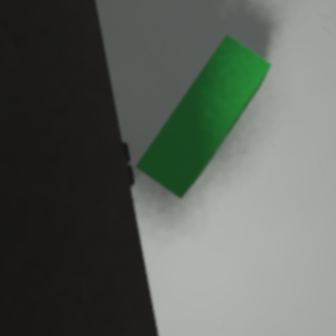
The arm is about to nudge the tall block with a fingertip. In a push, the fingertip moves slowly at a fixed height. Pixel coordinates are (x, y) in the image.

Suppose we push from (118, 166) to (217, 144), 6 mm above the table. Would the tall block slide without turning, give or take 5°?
No
